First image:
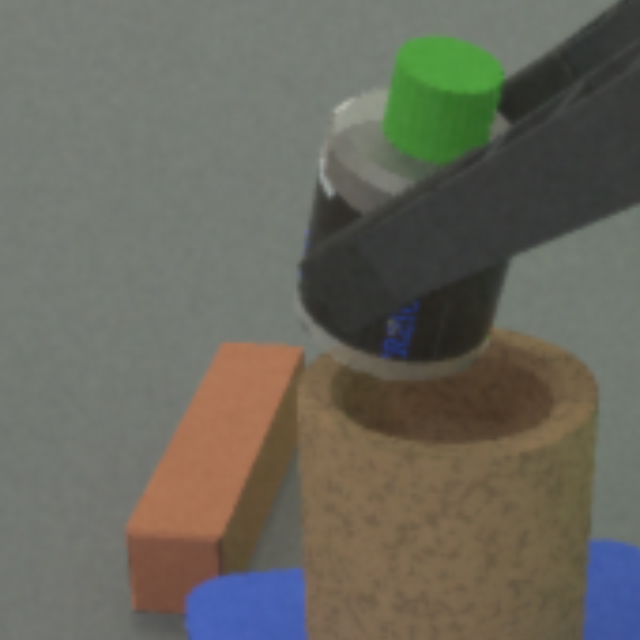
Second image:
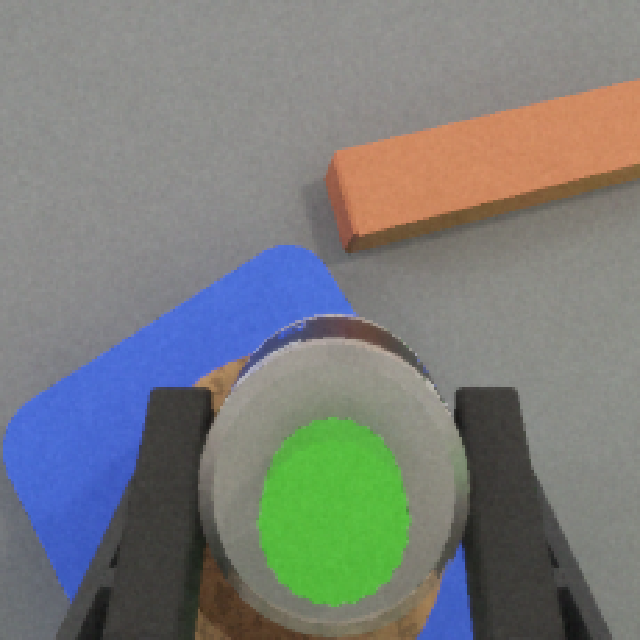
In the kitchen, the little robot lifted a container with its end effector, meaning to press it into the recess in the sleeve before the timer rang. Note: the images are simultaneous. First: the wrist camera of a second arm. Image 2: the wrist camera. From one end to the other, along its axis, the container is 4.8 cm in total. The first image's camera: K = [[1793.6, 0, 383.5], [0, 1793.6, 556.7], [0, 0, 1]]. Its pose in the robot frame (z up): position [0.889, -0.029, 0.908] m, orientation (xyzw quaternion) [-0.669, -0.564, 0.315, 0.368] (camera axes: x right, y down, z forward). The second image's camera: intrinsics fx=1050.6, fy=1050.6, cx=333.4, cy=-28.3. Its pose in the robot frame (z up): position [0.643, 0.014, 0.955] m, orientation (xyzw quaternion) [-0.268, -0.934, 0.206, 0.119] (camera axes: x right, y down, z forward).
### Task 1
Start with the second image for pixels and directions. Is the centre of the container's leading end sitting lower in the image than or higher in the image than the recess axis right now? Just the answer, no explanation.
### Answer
Higher

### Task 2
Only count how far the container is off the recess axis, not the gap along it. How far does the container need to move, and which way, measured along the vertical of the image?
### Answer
13 mm toward the bottom

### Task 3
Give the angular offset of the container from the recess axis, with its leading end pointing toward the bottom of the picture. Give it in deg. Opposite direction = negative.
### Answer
-15

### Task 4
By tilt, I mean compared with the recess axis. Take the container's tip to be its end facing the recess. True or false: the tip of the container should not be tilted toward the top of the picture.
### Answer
True

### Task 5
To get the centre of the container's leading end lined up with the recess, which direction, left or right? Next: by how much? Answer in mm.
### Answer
Left, 6 mm

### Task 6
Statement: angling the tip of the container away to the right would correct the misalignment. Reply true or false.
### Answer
false

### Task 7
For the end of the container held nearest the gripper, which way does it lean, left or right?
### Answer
left
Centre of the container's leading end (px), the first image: (390, 326)
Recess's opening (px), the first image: (447, 387)
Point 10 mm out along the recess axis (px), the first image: (448, 330)
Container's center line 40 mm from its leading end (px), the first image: (439, 114)
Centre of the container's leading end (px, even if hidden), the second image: (333, 424)
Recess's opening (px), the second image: (288, 520)
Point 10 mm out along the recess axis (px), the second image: (294, 521)
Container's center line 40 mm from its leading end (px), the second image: (333, 499)
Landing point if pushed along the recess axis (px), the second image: (329, 427)
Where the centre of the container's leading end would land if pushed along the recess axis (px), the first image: (390, 358)

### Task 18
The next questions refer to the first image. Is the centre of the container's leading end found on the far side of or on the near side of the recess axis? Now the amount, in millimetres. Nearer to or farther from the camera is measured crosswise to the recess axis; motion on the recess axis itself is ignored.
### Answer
Far side, 11 mm

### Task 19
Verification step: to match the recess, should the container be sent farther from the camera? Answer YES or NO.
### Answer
NO
